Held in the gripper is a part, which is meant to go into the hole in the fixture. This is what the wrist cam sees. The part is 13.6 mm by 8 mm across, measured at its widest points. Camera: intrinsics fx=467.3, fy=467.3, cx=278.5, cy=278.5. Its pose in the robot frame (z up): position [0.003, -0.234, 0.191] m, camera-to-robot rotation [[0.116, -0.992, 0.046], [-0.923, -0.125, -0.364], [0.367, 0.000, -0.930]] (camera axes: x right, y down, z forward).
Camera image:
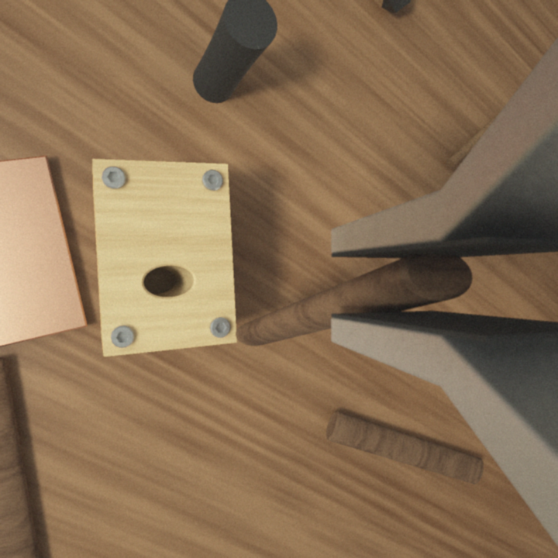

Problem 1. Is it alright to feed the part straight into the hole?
Not yet. Tilt the part's tail end 12 deg toward the bottom of the picture, pivoting on its tip. Roll it 3 deg anticlockwise, as seen from its tail end. Shift the part 27.5 mm to the left and 17.3 mm toward the top of the picture. Then push it straight in.
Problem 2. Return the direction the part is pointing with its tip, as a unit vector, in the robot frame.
[-0.20, -0.03, -0.98]
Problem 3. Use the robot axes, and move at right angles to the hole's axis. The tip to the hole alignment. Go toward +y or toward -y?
+y
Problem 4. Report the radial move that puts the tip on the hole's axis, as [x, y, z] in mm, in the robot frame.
[13.8, 29.4, 0.0]
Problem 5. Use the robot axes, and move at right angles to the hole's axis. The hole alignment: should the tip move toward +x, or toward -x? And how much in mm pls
+x, 13.8 mm
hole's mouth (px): (169, 281)
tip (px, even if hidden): (254, 333)
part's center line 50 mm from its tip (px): (321, 312)
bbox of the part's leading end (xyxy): [237, 324, 271, 343]
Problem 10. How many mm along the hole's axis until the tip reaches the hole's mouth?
Unclear when looking along the axis: about 0 to 6 mm. A side view would settle it.
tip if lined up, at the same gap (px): (169, 281)
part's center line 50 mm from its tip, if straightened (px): (324, 357)
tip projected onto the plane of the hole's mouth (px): (253, 333)
